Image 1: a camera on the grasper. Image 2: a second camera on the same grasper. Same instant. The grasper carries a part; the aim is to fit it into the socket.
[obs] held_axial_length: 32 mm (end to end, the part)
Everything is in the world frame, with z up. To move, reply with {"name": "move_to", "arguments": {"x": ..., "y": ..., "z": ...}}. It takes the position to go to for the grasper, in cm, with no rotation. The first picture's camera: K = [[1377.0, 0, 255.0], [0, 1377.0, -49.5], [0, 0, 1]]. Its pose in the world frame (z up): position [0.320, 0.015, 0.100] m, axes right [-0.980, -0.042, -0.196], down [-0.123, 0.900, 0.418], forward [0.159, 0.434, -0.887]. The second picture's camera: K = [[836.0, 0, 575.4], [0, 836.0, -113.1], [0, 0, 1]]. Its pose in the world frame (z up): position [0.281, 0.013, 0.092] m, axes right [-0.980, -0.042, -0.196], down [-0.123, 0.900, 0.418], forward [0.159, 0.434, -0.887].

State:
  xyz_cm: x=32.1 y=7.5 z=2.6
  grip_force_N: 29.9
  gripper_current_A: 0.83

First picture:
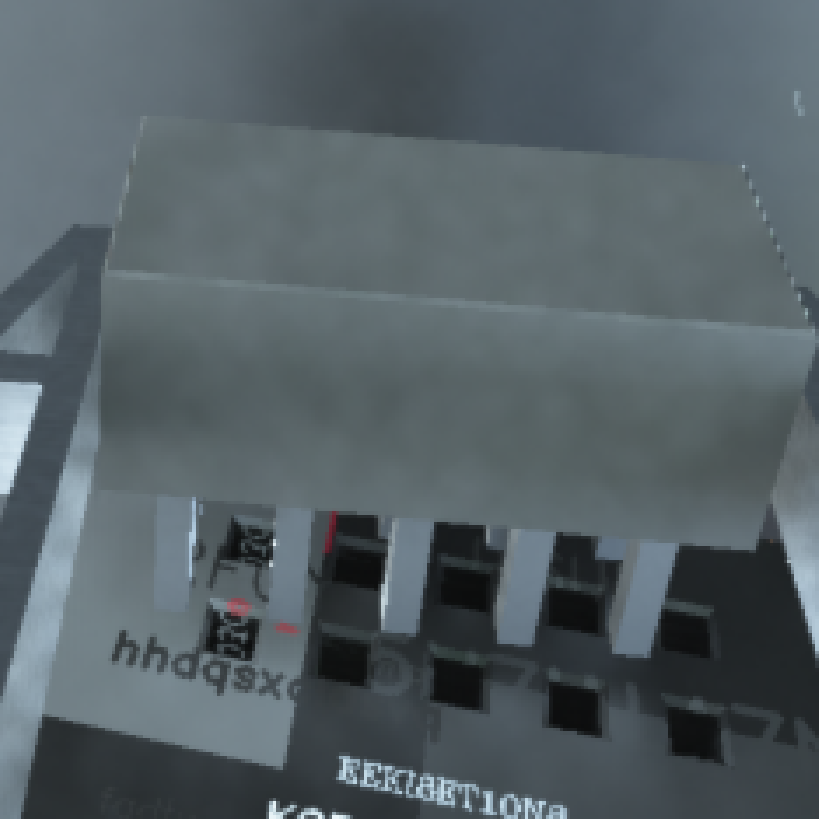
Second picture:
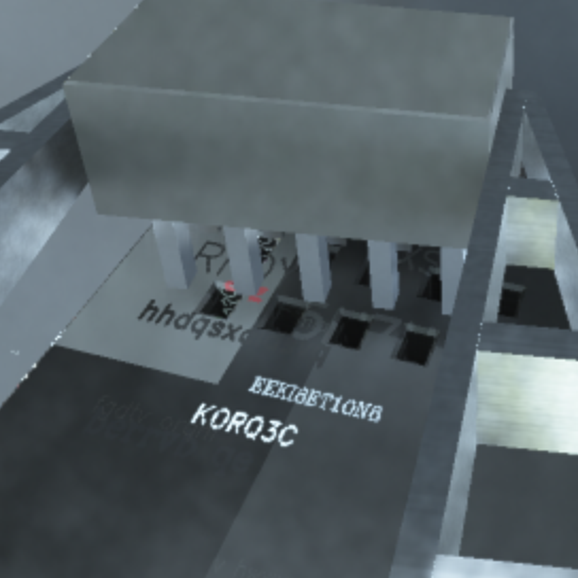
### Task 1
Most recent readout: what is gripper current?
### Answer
0.83 A
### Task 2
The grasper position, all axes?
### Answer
x=32.1 y=7.5 z=2.6
